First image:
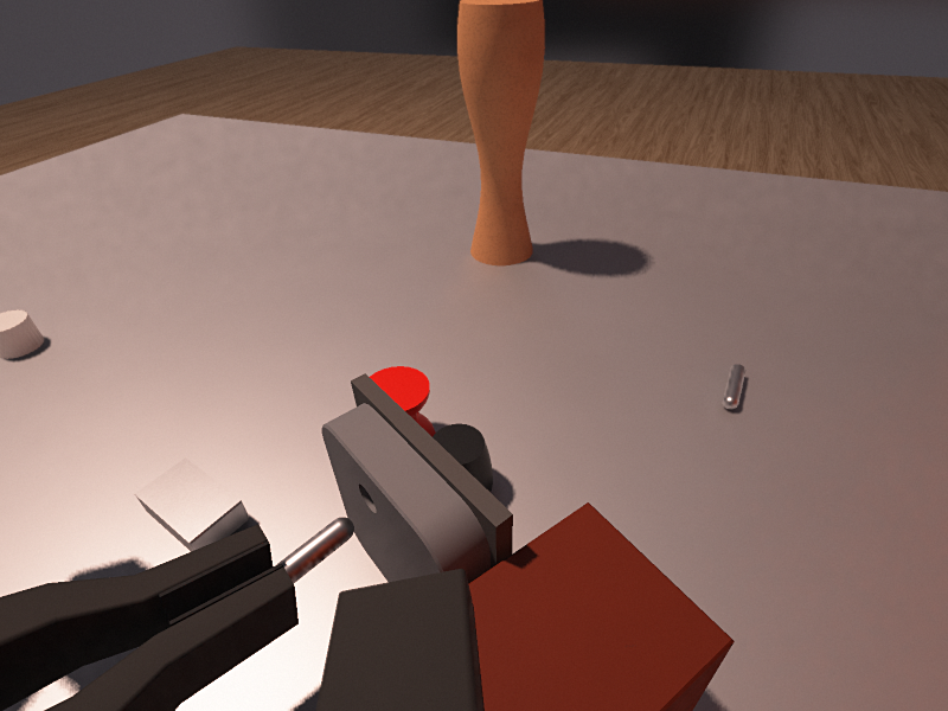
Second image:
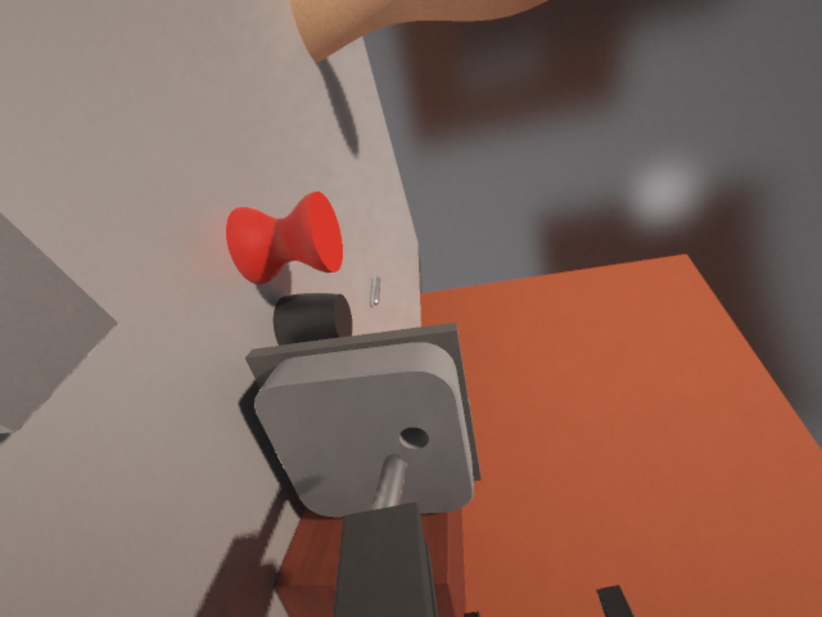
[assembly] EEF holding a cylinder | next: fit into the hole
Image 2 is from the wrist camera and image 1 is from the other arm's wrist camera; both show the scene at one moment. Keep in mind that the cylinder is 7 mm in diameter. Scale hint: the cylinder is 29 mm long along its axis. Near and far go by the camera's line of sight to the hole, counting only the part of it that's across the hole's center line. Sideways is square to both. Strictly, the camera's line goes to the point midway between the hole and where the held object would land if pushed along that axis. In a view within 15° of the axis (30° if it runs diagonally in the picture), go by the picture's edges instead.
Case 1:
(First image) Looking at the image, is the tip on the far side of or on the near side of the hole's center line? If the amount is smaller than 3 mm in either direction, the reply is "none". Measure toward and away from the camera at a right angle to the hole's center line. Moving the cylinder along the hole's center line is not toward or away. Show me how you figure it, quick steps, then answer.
The first image: tip at [351, 521], hole at [367, 498]
The second image: tip at [396, 456], hole at [414, 438]
Let g be the gap along the axis, d the offset away from the first image's camera, and s the offset downward in the first image
s ≈ 3.1 mm
In the first image it looks 6.9 mm out along the axis: 0.98 g + 0.2 d = 6.9
In the second image it looks -4.6 mm across the axis (right is positive): -0.93 d - 0.36 s = -4.6
Solving: g = 6.3 mm, d = 3.7 mm
Final answer: far side
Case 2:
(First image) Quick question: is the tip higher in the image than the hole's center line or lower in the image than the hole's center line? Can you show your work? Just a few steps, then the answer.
Tip at [351, 521], hole at [367, 498]
Gap along the axis ≈ 6.3 mm
Pushed straight in, it lands at [370, 509]
Its miss has a component of 10.9 px toward the bottom of the picture
Scale that way ≈ 3.48 px/mm
Offset = 10.9 / 3.48 = 3.1 mm
Final answer: lower
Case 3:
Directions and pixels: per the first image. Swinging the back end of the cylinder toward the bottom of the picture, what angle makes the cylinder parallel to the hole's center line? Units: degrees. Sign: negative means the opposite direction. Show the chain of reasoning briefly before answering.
Tip at [351, 521]
20 mm back along its center line: [290, 570]
If it were straight, that would be at [286, 564]
The difference has a component of 7.4 px toward the bottom of the picture
At about 3.76 px/mm, that's 7.4 / 3.76 = 2.0 mm
Its back end leans asin(2.0 / 20) = 6° that way, so its tip points toward the top of the picture
Final answer: -6
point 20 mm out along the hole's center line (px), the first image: [303, 539]
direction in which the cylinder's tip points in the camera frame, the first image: [0.73, -0.51, 0.45]
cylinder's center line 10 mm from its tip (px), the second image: [389, 488]
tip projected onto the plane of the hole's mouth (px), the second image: [399, 440]
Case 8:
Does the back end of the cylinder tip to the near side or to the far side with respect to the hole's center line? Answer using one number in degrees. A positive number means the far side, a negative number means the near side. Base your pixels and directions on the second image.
4
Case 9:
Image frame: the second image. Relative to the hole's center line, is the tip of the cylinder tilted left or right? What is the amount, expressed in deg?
right, 4°
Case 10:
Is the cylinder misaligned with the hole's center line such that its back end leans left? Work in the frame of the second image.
yes
